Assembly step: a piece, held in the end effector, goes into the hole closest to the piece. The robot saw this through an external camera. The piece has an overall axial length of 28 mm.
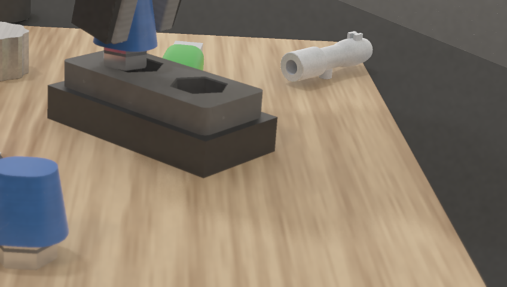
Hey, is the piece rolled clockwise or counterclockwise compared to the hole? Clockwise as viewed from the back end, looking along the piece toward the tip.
counterclockwise
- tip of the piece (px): (124, 63)
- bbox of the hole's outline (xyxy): [109, 57, 161, 72]
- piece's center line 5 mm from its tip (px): (125, 51)
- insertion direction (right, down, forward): [-0.07, 0.94, 0.35]
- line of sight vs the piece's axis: 73°
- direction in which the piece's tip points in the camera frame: [-0.07, 0.94, 0.35]
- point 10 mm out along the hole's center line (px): (136, 39)
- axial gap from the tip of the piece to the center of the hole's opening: 0.3 mm
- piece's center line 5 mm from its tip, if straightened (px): (125, 51)
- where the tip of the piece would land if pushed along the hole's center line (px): (124, 64)
